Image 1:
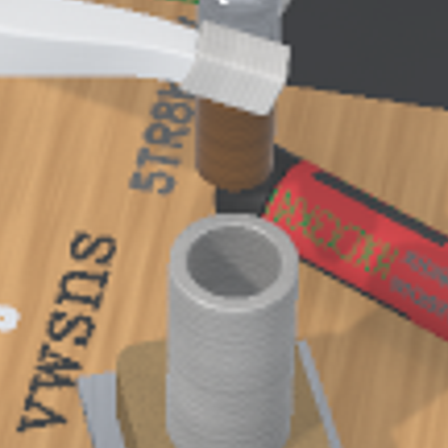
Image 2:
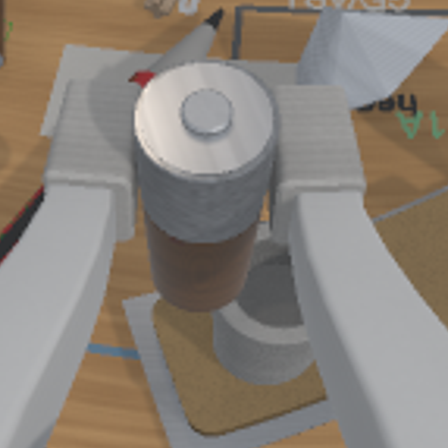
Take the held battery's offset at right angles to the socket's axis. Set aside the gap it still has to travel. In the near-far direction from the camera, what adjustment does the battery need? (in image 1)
Move it nearer the camera.
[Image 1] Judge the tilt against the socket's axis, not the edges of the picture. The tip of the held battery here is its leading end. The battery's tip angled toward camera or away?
away
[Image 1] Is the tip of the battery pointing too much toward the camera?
No
